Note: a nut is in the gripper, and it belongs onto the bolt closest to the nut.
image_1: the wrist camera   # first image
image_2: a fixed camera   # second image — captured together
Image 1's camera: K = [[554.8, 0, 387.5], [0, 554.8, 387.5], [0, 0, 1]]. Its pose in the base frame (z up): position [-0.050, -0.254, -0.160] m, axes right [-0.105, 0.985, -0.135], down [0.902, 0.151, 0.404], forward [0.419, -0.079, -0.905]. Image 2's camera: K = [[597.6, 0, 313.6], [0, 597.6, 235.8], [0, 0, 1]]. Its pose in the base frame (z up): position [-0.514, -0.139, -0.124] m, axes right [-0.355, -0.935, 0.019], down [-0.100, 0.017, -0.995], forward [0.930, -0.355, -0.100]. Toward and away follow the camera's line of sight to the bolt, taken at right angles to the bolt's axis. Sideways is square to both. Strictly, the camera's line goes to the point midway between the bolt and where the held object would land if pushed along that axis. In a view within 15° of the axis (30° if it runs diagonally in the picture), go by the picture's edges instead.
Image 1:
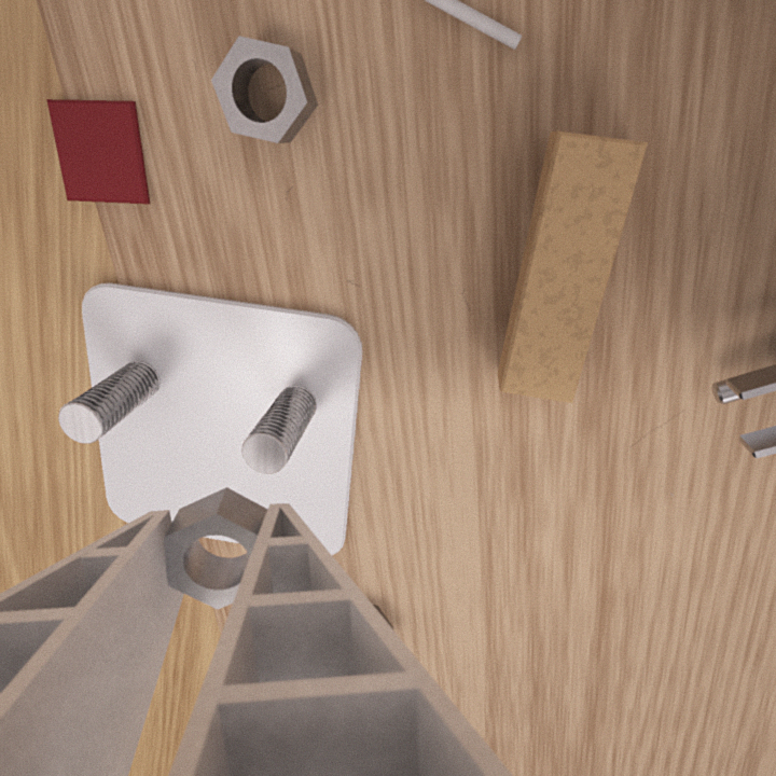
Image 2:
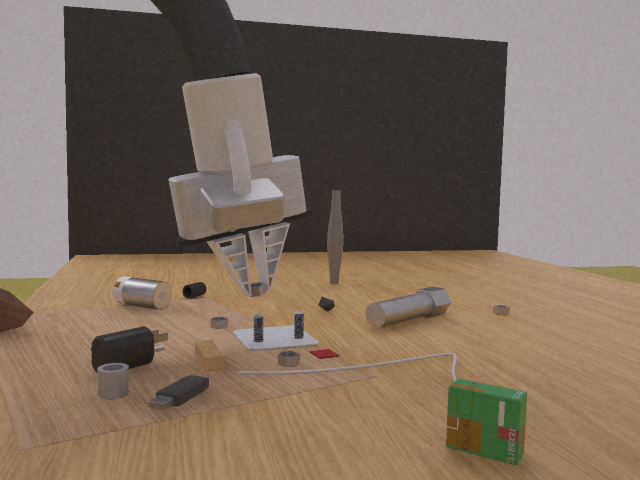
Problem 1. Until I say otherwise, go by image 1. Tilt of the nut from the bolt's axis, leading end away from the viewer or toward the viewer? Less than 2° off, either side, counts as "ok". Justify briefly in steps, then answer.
If it were straight, the nut would be seen about 45° from end-on
It's seen about 36° from end-on
Its tail end leans 45 - 36 = 9° toward the viewer, so its leading end points away from the viewer
So: away

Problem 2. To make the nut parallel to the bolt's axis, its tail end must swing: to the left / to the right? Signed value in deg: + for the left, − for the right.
+8

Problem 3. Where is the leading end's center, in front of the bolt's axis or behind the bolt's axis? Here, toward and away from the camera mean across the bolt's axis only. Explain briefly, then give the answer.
Image 1: leading end at (227, 532), bolt at (263, 454)
Image 2: leading end at (257, 293), bolt at (258, 315)
Let g be the gap along the axis, d the offset away from image 1's camera, and s the offset to the right in image 1
s ≈ 2.1 mm
In image 1 it looks 14.6 mm out along the axis: 0.6 g + 0.8 d - 0.01 s = 14.6
In image 2 it looks 19.8 mm out along the axis: 0.97 g + 0.23 d + 0.04 s = 19.8
Solving: g = 19.5 mm, d = 3.7 mm
So: behind
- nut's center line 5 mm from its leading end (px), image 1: (221, 549)
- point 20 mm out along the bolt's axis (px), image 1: (224, 514)
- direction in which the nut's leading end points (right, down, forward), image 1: [-0.07, -0.34, 0.94]
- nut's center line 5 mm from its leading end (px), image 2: (256, 288)
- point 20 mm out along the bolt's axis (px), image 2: (258, 293)
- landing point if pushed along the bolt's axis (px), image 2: (257, 314)
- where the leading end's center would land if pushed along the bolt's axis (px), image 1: (264, 472)

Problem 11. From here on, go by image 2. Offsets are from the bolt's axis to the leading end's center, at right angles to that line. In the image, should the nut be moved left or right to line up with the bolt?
Right

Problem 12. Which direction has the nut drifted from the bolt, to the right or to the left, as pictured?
It has drifted to the left.
